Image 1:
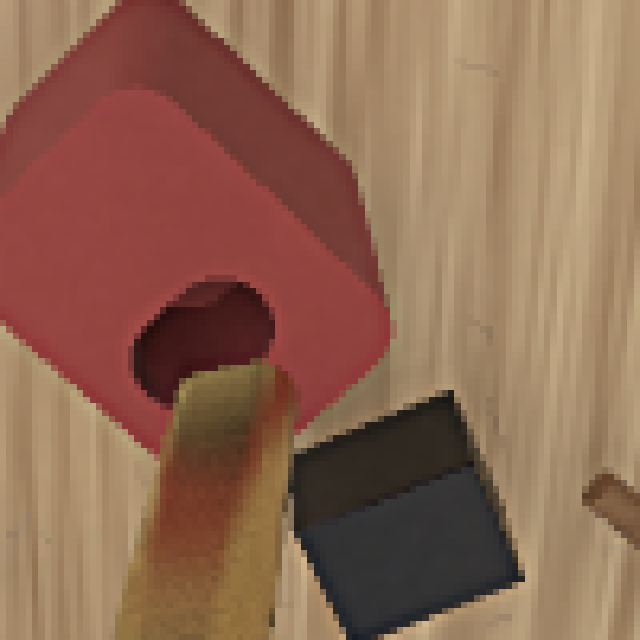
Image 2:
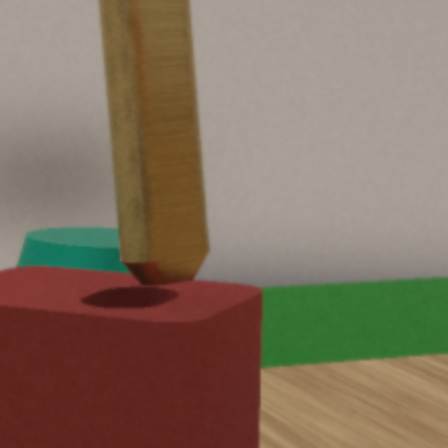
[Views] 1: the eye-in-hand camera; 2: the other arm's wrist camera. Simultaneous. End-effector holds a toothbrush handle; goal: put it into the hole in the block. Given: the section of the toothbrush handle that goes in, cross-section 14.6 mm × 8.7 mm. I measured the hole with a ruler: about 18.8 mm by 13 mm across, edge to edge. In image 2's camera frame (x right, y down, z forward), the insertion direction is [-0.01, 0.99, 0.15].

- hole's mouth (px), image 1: [202, 344]
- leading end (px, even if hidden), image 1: [238, 390]
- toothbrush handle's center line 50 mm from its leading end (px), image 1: [205, 561]
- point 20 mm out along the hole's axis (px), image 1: [201, 411]
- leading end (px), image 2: [167, 281]
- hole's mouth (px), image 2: [130, 297]
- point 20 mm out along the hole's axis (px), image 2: [132, 168]
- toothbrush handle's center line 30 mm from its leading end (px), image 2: [151, 83]
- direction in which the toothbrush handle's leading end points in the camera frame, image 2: [0.08, 0.99, 0.10]
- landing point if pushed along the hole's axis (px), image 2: [167, 301]
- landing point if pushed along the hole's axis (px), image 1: [237, 380]
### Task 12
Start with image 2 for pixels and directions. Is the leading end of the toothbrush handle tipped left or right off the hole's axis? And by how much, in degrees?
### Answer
right, 5 degrees
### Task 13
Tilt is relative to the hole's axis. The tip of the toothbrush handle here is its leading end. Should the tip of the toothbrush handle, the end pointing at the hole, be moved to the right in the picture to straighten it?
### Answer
No
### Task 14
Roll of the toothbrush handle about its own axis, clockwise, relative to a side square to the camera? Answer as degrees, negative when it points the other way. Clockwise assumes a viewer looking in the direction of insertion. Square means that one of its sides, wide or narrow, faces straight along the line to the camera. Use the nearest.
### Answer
-34
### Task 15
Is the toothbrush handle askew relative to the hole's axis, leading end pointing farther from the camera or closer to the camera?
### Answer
closer
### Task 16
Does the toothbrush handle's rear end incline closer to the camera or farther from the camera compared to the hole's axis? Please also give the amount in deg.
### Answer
farther, 2 degrees
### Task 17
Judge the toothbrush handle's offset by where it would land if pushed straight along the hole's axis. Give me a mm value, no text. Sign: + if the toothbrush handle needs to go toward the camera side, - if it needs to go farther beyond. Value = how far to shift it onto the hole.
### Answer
-2.9
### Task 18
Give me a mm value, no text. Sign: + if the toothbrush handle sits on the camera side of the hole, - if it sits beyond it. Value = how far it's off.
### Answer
2.9
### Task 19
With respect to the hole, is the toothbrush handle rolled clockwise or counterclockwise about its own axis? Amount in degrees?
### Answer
clockwise, 32 degrees
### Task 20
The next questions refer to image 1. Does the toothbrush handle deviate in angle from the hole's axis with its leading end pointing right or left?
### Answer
right
